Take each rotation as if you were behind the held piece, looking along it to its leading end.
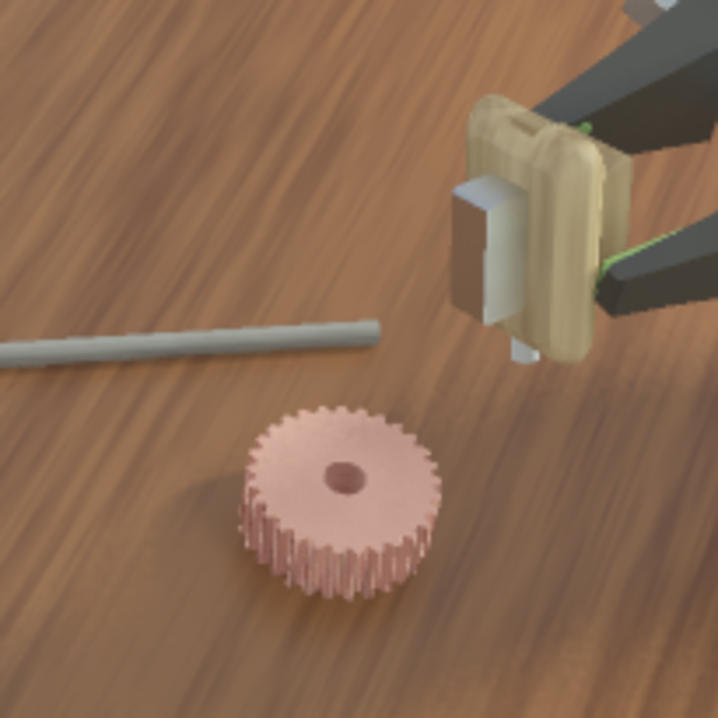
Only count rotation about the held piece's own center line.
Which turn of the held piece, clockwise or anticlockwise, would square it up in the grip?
anticlockwise
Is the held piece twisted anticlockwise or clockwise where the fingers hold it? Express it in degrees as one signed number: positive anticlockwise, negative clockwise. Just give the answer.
-16
